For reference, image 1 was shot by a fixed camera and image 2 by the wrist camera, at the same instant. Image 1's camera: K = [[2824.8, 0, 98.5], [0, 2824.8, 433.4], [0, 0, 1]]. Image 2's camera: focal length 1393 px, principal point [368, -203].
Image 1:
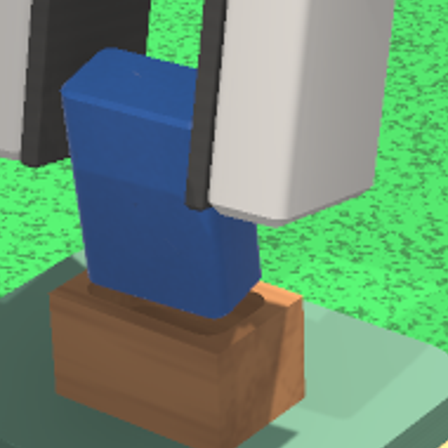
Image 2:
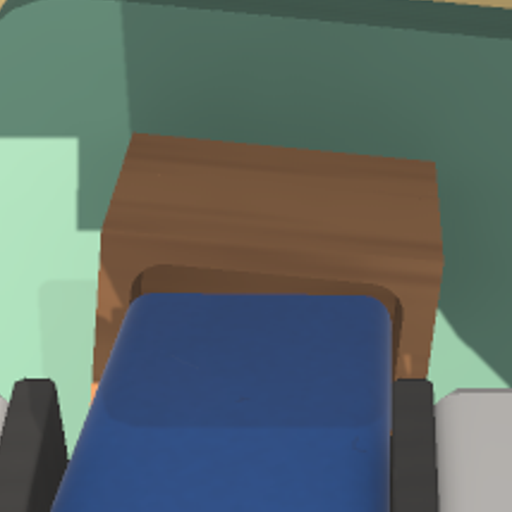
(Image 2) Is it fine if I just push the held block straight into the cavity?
Not yet. Tilt the held block's rear end 2° right and 8° to the far side, pivoting on its leading end. Turn it 6° clockwise, as seen from its rear end. Then guide it straight in.
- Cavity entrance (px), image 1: [175, 294]
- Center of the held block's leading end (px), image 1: [174, 279]
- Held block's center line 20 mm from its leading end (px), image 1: [154, 113]
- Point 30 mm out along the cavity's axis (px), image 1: [163, 21]
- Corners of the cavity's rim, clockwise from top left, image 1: [77, 290], [139, 251], [274, 298], [213, 340]
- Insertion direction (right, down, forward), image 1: [0.05, 0.84, 0.53]
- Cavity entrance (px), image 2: [263, 340]
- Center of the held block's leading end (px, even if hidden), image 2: [259, 357]
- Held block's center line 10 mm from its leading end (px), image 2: [241, 453]
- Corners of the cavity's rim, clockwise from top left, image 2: [132, 261], [407, 287], [389, 417], [123, 392]
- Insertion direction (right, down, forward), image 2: [0.00, -0.28, 0.96]
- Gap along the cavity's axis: 2 mm
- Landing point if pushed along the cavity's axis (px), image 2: [261, 339]
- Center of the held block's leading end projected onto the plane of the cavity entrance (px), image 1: [175, 295]
